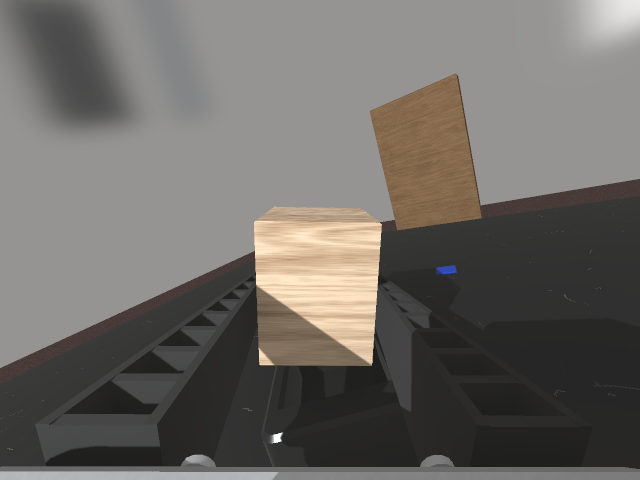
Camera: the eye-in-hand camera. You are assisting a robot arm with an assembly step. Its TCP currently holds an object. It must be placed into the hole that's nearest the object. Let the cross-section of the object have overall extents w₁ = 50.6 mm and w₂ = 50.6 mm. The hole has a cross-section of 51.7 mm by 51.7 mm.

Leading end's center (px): (315, 334)
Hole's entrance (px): (332, 357)
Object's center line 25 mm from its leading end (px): (316, 291)
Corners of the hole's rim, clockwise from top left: (291, 343), (369, 322), (392, 376), (282, 405)
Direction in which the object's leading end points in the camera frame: [-0.02, 0.97, 0.23]
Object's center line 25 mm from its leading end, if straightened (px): (302, 292)
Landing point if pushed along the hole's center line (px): (323, 358)
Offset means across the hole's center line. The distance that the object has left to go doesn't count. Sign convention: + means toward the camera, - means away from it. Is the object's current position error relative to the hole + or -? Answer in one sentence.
The error is -.
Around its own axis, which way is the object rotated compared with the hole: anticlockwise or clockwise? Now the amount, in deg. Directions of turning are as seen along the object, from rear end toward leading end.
1 degree clockwise
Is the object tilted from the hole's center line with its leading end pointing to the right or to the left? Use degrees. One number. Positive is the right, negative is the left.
-16
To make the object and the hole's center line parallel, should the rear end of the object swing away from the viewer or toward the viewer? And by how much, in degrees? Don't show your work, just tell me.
5 degrees away
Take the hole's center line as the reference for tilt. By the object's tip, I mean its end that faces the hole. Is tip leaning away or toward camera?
away
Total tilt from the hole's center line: 17 degrees
